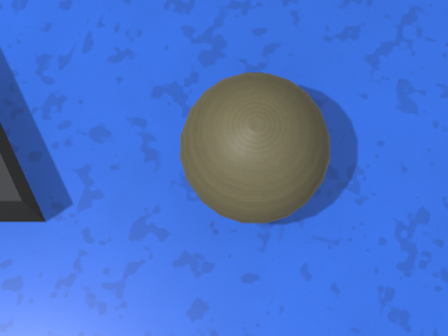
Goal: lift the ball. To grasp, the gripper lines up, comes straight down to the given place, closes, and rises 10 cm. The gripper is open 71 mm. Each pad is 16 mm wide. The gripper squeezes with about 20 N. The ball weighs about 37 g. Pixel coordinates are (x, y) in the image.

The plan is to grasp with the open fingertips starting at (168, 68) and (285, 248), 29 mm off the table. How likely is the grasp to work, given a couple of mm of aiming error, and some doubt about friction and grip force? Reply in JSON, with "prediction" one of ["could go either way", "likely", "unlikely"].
{"prediction": "likely"}
